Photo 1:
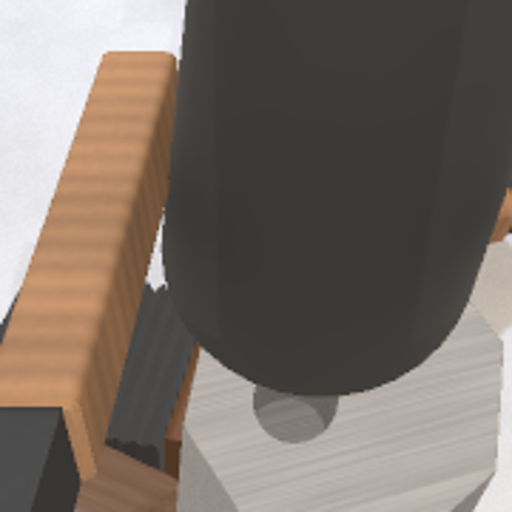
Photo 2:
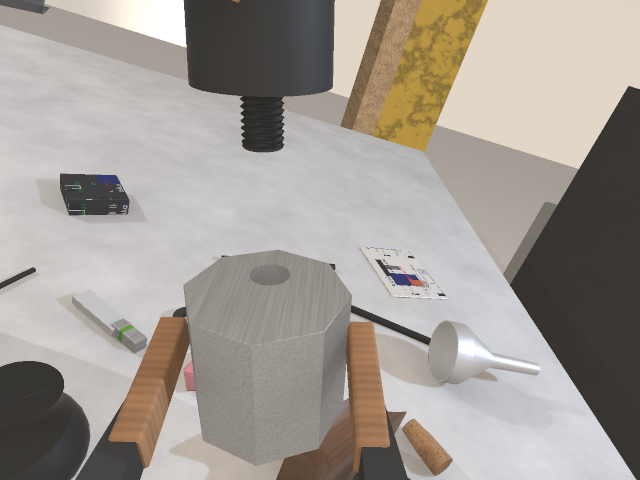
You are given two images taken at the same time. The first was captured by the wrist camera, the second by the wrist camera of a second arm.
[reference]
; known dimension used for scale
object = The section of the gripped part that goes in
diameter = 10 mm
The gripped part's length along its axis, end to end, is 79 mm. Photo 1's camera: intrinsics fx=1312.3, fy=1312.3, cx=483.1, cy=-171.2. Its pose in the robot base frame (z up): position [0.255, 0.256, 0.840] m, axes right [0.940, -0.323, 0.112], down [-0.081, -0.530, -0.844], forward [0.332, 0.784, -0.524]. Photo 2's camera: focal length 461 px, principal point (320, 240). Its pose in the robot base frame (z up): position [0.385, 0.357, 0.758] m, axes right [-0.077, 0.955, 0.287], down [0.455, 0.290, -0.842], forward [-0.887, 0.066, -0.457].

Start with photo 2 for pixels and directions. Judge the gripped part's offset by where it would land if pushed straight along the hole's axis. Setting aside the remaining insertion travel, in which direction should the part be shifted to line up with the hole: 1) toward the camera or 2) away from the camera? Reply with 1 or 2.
1
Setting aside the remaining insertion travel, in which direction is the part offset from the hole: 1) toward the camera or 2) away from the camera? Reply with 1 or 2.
2
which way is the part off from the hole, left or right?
left
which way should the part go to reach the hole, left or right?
right
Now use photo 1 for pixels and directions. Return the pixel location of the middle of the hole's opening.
(295, 399)
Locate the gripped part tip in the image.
(309, 298)
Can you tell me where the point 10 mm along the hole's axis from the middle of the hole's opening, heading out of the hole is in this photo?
(303, 367)
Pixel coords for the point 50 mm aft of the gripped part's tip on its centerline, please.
(370, 25)
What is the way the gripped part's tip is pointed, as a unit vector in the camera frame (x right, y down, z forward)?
[-0.19, 0.68, 0.70]
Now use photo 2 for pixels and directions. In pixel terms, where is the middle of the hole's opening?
(270, 274)
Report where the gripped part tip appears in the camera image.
(263, 146)
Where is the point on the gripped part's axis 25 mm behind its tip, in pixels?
(260, 29)
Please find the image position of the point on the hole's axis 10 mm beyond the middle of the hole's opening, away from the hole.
(269, 240)
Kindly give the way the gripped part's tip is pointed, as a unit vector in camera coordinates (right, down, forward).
[-0.04, 0.89, 0.46]
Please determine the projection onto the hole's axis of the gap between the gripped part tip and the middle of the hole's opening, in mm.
33.6 mm
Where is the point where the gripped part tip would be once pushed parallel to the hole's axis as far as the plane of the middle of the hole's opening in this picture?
(265, 270)
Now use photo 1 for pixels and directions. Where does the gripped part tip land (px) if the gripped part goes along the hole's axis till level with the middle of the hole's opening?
(283, 415)
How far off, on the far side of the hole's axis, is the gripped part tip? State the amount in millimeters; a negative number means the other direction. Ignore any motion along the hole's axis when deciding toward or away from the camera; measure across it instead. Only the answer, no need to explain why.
-2.2
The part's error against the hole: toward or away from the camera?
Toward
